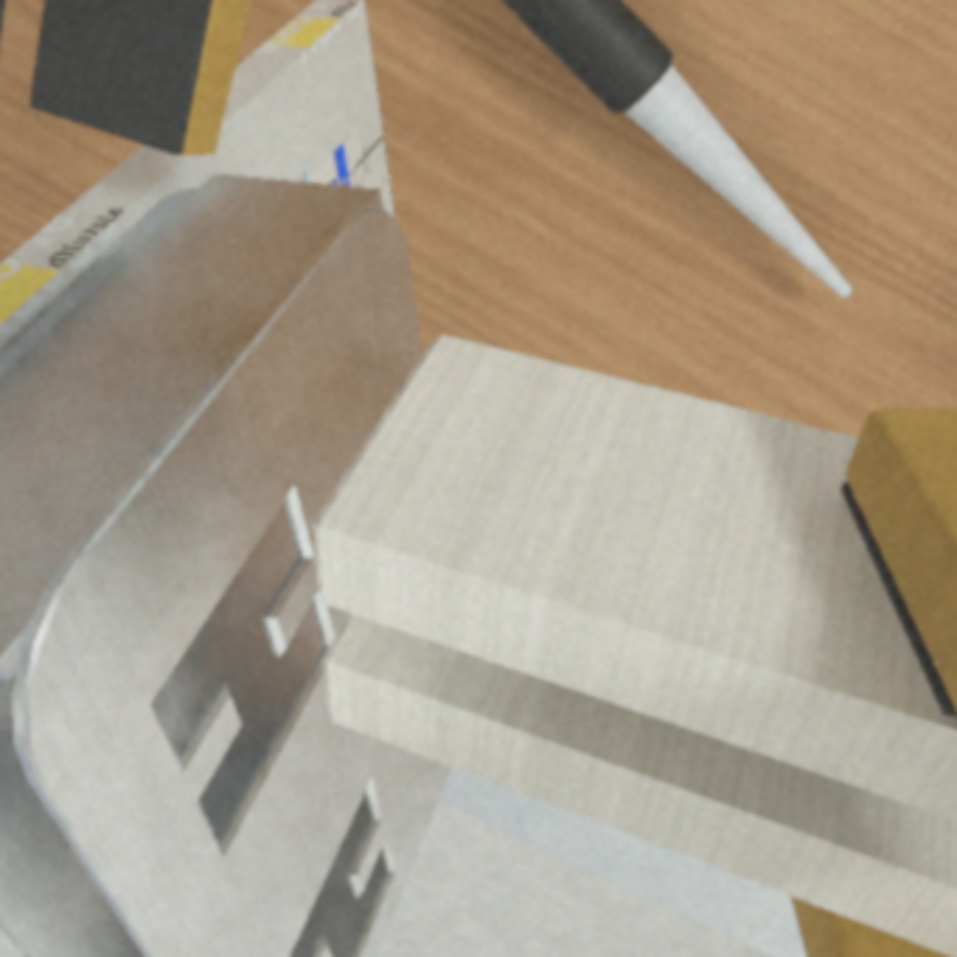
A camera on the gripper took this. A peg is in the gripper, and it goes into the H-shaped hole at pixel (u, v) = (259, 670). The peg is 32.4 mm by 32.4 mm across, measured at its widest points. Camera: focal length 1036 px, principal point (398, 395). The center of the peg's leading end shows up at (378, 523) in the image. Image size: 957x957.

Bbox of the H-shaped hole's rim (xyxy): [157, 515, 333, 833]
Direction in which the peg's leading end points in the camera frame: [-0.92, -0.25, 0.30]
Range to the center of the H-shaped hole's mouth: 14.5 cm
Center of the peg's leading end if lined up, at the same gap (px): (386, 708)
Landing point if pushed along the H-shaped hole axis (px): (239, 492)

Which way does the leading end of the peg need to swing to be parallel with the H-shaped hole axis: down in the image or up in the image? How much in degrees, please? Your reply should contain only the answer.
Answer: 3.9° down

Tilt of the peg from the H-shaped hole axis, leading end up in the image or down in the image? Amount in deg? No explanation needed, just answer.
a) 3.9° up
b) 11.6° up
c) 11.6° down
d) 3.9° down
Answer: a

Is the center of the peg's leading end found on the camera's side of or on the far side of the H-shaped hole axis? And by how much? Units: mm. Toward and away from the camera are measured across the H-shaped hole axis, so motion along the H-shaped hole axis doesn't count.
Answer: 19 mm to the camera's side

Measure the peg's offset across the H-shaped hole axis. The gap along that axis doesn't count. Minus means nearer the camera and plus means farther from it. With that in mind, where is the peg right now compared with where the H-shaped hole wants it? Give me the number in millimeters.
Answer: -19 mm

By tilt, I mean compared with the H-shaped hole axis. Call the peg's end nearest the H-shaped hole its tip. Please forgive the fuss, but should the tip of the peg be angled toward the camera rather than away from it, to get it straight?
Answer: No

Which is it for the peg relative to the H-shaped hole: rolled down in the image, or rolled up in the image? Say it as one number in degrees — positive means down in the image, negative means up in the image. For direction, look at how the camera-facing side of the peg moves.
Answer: -2.3

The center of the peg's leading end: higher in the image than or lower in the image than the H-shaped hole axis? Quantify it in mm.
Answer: 21 mm higher
